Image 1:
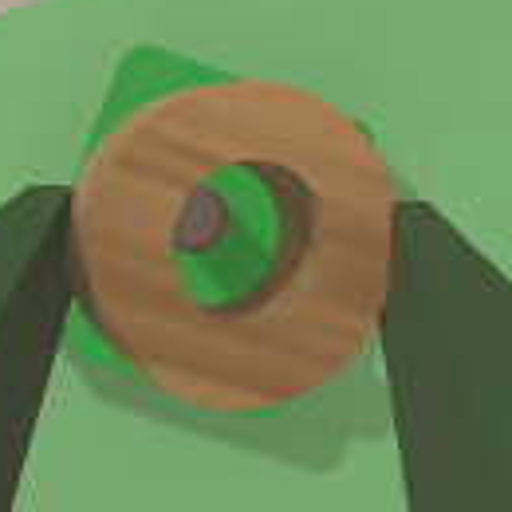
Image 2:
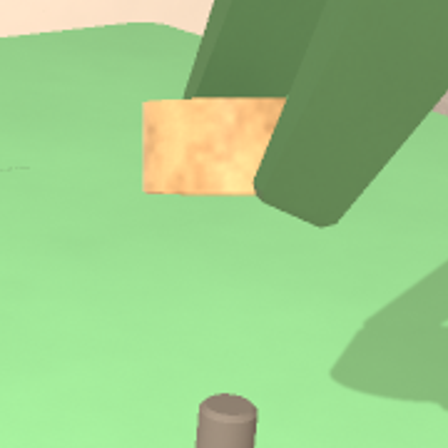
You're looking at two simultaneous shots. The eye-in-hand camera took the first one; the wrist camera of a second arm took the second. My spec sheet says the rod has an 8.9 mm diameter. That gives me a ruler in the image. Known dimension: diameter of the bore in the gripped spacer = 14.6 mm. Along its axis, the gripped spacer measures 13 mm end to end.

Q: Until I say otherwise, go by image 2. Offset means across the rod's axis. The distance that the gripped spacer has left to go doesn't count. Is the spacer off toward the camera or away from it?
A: away

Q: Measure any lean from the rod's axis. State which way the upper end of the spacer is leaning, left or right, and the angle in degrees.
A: Left, 5 degrees

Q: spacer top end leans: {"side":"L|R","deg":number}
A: {"side":"L","deg":5}

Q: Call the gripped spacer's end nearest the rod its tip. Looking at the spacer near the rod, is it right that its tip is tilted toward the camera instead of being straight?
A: Yes

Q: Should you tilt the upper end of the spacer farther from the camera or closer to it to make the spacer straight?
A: closer

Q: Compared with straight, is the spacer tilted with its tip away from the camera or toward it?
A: It's tilted with its tip toward the camera.

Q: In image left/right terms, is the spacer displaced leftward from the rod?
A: Yes

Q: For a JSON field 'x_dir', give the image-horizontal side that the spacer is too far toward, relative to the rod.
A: left
